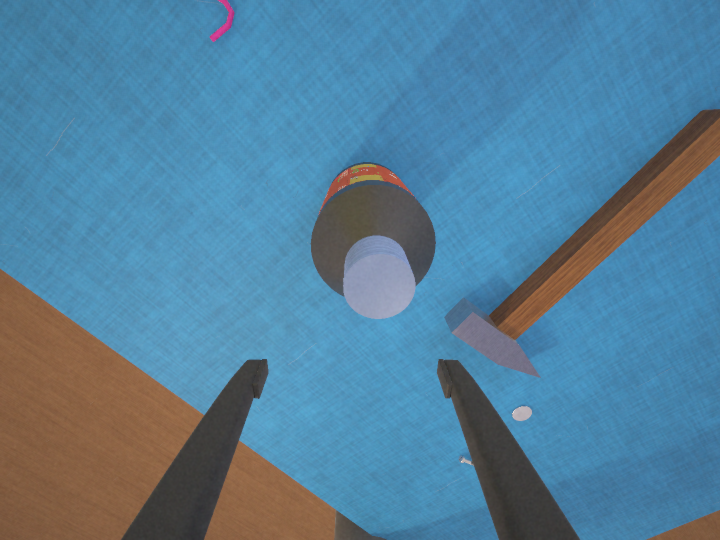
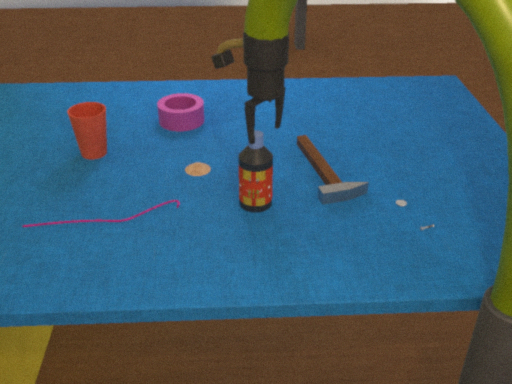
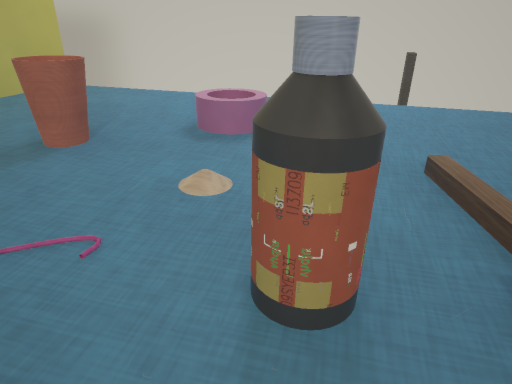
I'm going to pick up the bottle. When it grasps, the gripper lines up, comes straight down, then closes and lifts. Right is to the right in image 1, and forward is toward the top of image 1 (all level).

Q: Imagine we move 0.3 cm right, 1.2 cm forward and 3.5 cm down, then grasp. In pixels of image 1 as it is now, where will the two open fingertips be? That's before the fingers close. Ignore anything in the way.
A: (289, 294) and (428, 295)

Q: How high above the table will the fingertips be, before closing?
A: 12.6 cm

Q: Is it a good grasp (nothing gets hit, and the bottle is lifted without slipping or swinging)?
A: No.

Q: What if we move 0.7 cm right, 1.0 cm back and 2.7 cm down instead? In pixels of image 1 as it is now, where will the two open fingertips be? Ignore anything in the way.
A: (298, 345) and (437, 345)

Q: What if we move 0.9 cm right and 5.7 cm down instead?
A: (309, 296) and (429, 296)

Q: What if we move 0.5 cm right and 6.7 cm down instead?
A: (305, 287) and (419, 288)

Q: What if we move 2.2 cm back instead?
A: (273, 407) and (432, 407)

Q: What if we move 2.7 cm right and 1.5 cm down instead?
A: (340, 341) and (492, 341)

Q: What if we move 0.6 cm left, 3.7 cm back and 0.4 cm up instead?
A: (260, 442) and (416, 442)

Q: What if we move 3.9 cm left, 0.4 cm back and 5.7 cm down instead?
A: (222, 303) and (342, 304)

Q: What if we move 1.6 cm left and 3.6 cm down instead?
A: (252, 316) and (387, 317)
